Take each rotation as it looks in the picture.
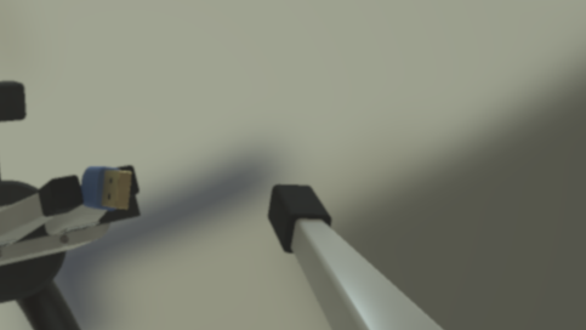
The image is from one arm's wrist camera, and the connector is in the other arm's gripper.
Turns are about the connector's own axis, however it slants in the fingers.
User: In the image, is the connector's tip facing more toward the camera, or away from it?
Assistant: Toward
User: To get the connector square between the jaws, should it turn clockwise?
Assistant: No
